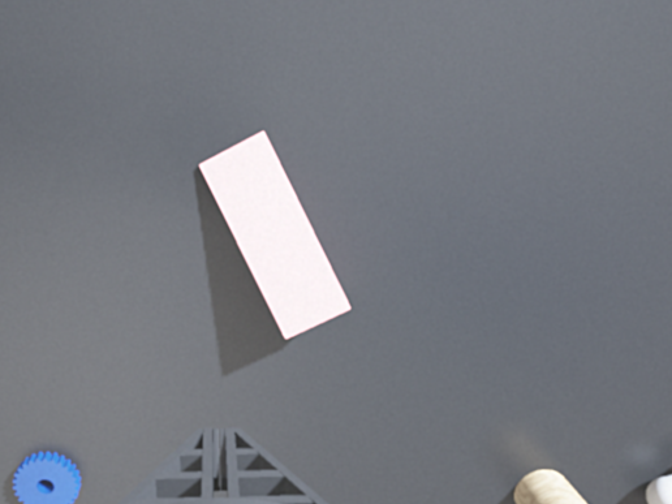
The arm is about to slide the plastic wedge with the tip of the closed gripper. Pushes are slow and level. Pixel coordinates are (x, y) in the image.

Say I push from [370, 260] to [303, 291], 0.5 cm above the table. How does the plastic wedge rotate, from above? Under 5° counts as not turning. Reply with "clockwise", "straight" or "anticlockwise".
clockwise
